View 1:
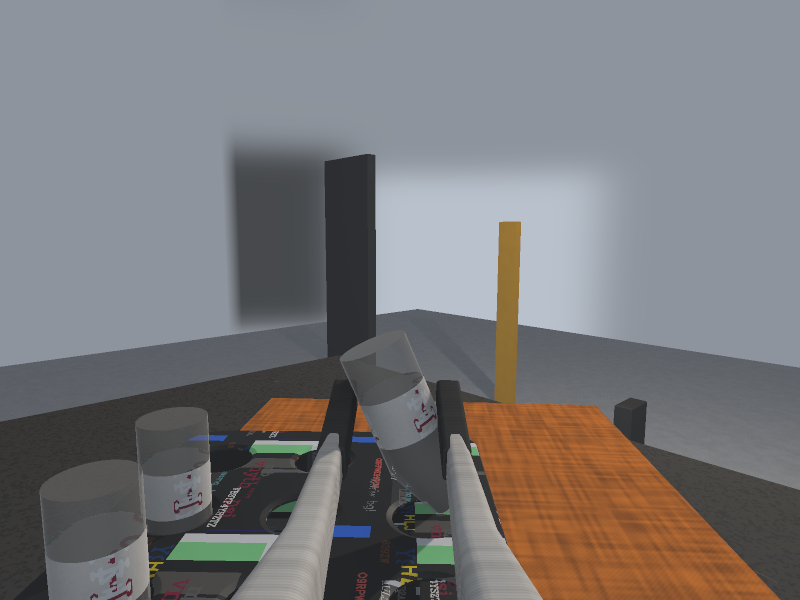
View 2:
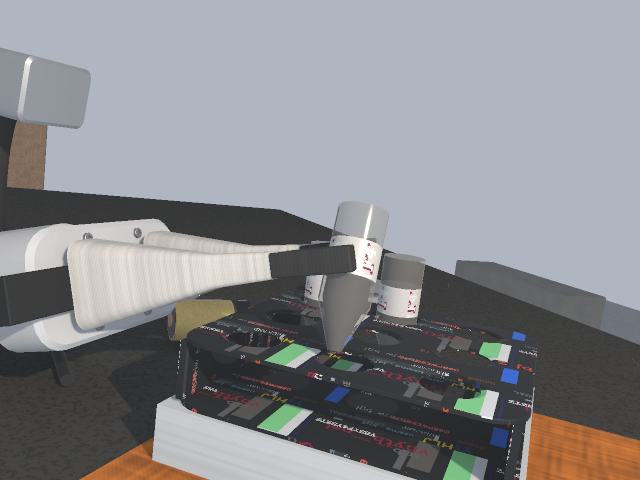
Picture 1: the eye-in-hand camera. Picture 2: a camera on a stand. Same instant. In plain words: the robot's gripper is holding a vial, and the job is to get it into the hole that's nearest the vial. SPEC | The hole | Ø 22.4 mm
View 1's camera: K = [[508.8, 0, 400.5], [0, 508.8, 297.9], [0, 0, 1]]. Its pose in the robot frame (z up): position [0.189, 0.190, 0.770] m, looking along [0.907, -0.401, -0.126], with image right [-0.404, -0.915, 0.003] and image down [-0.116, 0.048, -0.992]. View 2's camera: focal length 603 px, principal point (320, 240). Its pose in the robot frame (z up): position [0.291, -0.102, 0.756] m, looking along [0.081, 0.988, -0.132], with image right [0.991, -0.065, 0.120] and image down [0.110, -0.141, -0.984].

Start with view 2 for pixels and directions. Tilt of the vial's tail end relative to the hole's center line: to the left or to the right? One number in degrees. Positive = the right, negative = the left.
5

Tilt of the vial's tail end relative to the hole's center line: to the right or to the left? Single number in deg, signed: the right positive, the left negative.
5

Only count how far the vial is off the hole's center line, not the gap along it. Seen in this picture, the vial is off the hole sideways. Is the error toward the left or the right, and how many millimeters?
Toward the left, 5 mm

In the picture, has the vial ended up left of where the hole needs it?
Yes

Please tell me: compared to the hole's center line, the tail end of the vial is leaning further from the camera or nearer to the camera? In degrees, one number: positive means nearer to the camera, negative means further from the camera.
-22

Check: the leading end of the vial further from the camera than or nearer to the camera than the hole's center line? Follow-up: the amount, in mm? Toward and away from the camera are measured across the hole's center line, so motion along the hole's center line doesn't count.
Nearer, 4 mm

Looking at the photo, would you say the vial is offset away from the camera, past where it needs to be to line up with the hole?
No

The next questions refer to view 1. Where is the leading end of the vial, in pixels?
(443, 510)

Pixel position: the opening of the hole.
(427, 515)

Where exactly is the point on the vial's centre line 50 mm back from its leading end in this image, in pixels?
(381, 366)

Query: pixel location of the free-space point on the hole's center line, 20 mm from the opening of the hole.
(427, 455)

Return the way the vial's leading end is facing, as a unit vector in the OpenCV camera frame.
[0.38, 0.91, 0.14]

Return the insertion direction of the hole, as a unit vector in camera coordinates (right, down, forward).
[0.00, 0.99, 0.13]

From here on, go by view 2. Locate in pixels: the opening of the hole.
(346, 359)

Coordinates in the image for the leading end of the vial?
(333, 350)

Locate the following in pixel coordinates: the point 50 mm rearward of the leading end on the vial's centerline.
(360, 226)

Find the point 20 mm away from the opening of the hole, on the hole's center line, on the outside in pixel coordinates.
(352, 308)

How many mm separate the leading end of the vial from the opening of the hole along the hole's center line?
4 mm

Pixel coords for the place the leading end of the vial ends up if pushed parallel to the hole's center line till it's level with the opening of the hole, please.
(332, 360)

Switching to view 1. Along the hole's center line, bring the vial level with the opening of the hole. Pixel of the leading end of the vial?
(443, 522)

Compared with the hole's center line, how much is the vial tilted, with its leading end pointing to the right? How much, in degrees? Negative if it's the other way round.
22

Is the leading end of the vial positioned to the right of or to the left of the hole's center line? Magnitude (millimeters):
Right, 5 mm

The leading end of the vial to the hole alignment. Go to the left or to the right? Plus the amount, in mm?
Left, 5 mm
